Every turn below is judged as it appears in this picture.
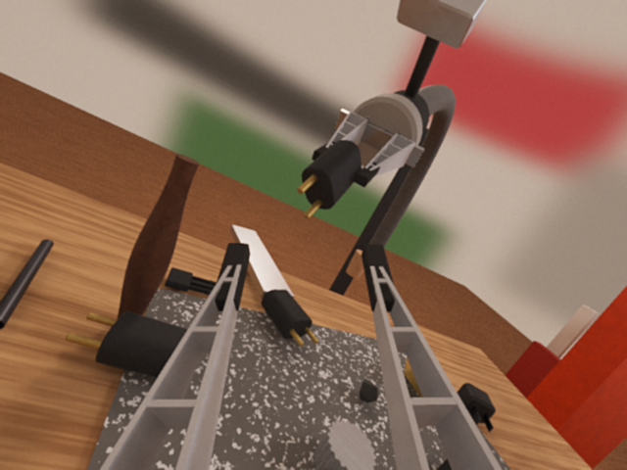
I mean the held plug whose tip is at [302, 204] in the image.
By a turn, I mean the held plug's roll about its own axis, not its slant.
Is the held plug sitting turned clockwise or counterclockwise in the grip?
Counterclockwise
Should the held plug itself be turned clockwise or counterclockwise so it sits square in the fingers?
Clockwise
